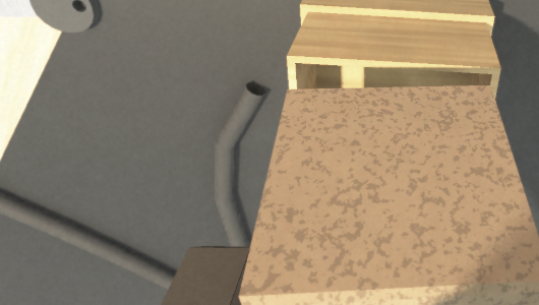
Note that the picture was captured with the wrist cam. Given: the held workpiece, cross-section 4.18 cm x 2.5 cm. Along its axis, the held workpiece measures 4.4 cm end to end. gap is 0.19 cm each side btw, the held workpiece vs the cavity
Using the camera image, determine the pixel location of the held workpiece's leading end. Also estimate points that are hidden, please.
[390, 127]
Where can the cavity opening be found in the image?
[391, 118]
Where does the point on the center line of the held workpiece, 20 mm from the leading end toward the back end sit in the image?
[393, 202]
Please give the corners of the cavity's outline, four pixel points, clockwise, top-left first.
[295, 62], [492, 74], [475, 167], [301, 158]
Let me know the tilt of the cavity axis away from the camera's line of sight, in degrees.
36.8
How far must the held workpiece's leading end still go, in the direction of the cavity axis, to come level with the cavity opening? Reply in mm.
9.8 mm
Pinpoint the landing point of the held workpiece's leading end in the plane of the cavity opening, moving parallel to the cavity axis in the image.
[392, 102]
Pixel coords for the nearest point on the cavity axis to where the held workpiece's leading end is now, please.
[390, 144]
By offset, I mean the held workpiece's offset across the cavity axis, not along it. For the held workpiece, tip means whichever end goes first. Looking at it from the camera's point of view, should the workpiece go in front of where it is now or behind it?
behind
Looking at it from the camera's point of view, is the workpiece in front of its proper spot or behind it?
front
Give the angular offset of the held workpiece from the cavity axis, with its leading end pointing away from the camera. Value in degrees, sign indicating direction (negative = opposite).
-6.1
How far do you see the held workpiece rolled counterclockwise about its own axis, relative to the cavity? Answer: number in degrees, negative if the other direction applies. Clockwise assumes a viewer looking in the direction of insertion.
+2.4
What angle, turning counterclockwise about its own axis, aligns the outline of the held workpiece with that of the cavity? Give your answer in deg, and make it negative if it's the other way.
-2.4
